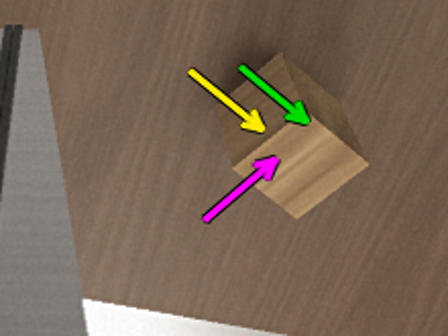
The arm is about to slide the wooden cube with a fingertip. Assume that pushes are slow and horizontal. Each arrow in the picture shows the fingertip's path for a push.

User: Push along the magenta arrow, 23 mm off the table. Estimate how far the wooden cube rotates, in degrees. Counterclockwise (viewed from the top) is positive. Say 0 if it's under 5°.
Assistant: 0
